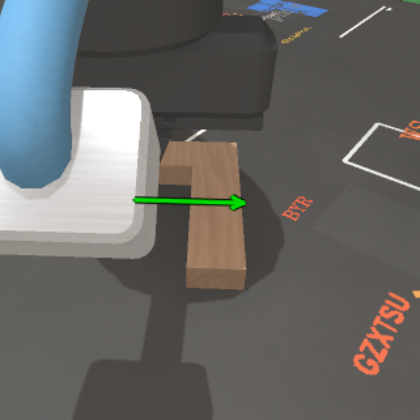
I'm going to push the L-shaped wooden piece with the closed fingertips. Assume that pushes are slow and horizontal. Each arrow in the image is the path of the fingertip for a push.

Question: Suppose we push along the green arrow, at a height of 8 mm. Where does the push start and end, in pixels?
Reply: From (135, 199) to (243, 202)

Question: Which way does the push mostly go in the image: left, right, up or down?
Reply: right

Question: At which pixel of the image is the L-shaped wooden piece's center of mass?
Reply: (190, 188)

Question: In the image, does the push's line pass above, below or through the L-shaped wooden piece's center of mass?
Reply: Below it

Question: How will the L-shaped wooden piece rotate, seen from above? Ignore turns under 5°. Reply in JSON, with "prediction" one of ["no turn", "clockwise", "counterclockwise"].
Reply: {"prediction": "counterclockwise"}
